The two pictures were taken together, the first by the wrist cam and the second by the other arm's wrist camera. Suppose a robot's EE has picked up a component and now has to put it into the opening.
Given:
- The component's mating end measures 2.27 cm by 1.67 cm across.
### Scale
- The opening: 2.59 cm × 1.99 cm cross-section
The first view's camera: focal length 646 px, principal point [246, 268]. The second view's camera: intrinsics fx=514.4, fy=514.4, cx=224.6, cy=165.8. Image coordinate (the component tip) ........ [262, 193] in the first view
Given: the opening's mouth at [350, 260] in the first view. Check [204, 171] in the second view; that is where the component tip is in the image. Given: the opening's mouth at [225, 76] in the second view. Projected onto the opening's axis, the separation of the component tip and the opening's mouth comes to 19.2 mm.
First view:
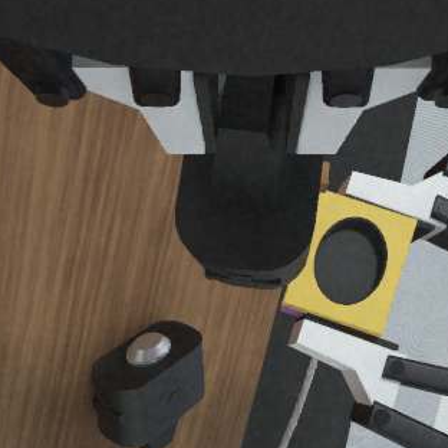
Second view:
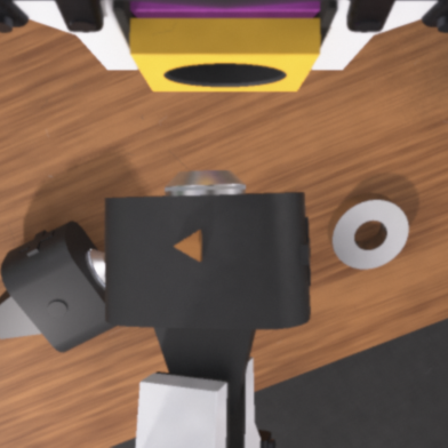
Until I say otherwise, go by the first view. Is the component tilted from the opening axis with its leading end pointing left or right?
right
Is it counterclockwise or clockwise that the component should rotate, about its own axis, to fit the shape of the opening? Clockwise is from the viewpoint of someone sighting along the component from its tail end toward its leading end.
clockwise
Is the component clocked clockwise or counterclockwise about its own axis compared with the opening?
counterclockwise
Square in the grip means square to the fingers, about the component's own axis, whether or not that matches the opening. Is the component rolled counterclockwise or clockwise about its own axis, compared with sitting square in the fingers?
clockwise
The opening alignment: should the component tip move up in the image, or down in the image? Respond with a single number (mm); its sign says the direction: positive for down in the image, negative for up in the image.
15
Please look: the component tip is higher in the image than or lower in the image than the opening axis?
higher
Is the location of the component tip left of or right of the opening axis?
left
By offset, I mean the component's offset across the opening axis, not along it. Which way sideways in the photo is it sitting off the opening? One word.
left
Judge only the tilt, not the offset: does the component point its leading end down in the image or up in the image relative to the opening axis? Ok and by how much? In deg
up, 1.0°
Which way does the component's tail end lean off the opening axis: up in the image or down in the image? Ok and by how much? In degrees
down, 1.0°
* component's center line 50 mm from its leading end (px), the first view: [252, 123]
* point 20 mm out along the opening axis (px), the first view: [360, 246]
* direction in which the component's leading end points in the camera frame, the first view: [0.06, 0.16, 0.98]
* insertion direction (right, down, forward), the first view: [0.02, 0.18, 0.98]
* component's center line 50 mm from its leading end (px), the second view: [209, 353]
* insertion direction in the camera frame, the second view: [0.00, -1.00, 0.08]
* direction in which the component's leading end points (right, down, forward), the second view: [-0.03, -1.00, 0.05]
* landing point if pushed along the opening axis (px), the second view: [204, 103]
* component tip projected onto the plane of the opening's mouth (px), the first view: [262, 211]
